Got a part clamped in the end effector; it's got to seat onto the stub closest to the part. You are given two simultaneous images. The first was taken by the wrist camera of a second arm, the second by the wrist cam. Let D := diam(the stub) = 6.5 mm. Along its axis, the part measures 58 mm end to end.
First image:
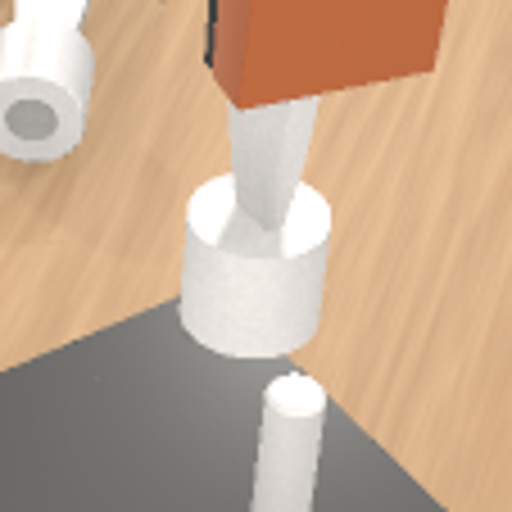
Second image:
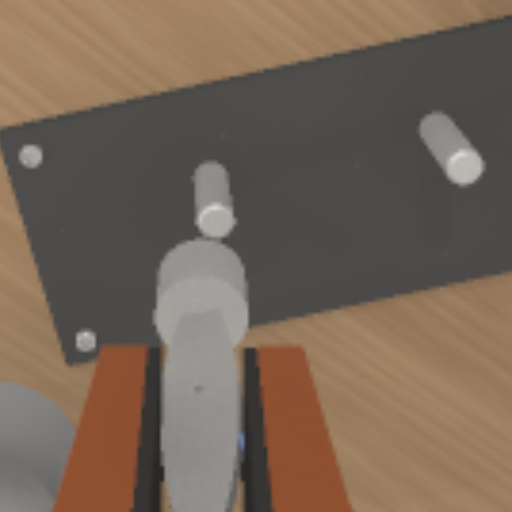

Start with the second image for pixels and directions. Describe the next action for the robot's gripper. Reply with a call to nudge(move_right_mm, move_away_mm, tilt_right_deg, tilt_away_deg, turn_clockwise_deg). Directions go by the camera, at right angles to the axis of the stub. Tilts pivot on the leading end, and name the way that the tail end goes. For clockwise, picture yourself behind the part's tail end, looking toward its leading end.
nudge(3.4, -4.9, 2, 1, 0)
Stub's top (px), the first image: (296, 391)
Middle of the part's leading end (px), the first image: (248, 315)
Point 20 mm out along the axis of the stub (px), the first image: (315, 248)
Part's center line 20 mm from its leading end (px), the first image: (265, 158)
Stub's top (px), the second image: (216, 223)
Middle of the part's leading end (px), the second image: (201, 277)
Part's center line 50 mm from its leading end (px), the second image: (201, 476)
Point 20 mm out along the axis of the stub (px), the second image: (223, 279)
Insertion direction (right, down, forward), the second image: [-0.04, -0.32, 0.95]
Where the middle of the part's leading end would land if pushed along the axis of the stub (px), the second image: (199, 250)
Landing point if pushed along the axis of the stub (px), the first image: (241, 384)

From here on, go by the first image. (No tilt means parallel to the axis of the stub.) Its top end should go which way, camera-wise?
Toward the camera.

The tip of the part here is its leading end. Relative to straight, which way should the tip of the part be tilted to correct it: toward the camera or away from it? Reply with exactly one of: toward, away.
away
